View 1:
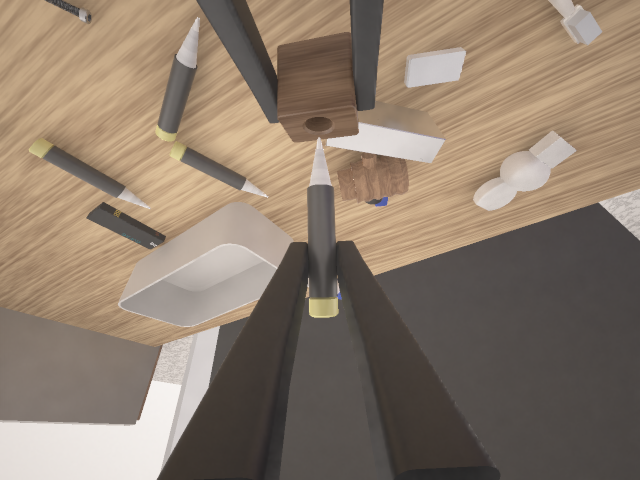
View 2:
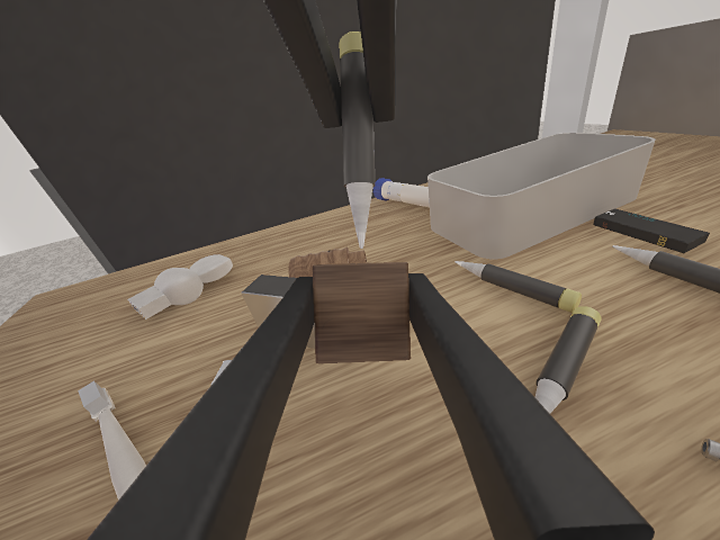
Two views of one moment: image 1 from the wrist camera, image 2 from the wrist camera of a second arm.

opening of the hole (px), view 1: [318, 126]
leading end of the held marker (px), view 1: [319, 138]
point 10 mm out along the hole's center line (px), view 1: [319, 143]
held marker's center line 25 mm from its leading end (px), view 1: [320, 181]
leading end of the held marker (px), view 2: [361, 248]
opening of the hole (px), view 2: [362, 263]
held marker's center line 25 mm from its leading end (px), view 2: [359, 194]
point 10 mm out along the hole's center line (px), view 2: [361, 241]
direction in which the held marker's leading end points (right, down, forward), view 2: [0.03, 1.00, 0.02]
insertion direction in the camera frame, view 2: [0.03, 1.00, 0.02]
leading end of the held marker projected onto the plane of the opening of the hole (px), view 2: [362, 263]
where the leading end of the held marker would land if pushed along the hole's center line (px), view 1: [318, 126]
